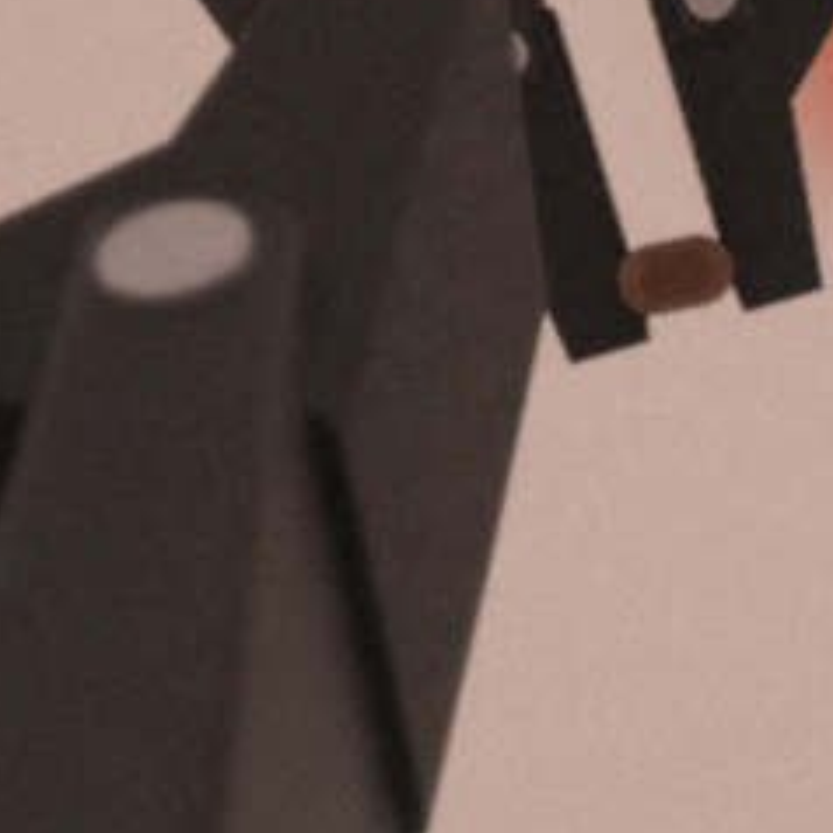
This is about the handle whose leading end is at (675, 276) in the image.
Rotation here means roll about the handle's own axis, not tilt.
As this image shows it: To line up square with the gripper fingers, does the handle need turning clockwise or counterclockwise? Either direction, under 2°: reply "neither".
counterclockwise
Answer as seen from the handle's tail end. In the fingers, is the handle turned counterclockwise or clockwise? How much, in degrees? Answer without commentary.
counterclockwise, 4.8°
